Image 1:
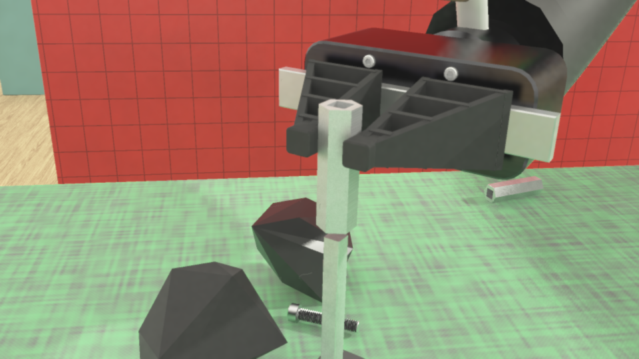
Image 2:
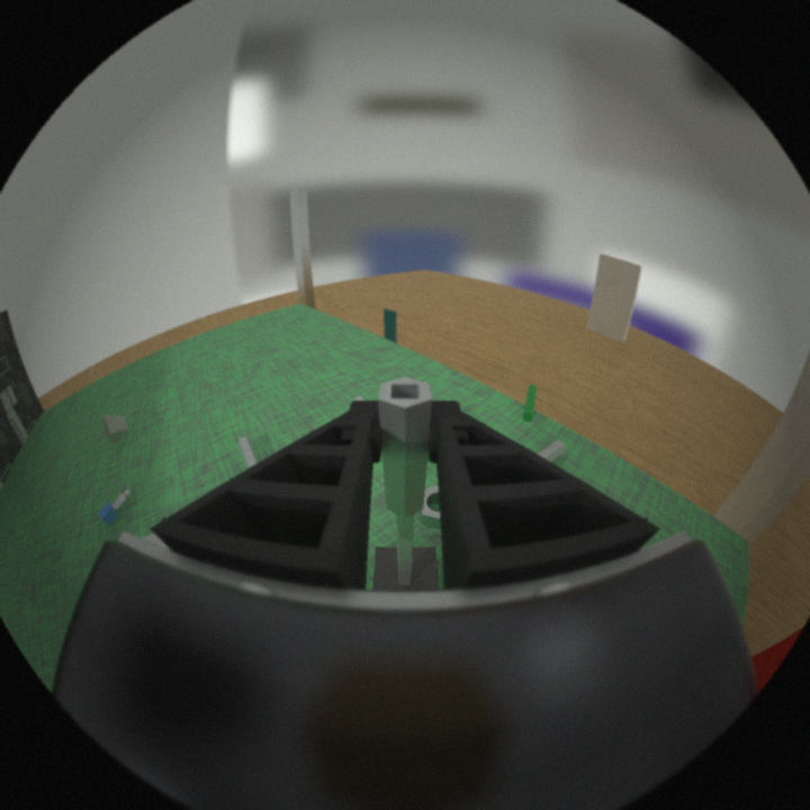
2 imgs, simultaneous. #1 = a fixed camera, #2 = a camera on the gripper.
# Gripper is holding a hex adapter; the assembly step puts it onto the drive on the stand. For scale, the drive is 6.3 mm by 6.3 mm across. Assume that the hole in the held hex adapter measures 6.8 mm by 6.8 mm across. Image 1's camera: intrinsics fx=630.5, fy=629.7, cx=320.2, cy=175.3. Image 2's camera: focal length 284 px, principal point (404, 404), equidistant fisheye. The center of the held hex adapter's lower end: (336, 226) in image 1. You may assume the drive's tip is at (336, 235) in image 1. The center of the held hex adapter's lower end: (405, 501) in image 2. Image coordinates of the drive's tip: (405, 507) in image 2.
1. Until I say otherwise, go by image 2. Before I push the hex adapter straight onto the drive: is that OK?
Yes. It's lined up and straight, so guide it straight on.
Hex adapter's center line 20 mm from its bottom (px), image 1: (338, 172)
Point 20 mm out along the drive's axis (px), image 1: (337, 183)
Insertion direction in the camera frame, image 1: [-0.02, 0.92, 0.38]
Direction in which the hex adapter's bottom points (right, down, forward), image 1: [-0.02, 0.92, 0.38]
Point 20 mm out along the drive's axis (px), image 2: (405, 469)
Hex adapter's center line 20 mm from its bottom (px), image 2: (405, 460)
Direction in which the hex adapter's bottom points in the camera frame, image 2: [0.00, 0.83, 0.56]
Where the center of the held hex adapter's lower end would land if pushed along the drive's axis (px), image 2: (405, 507)
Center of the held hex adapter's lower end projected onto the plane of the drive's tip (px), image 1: (336, 235)
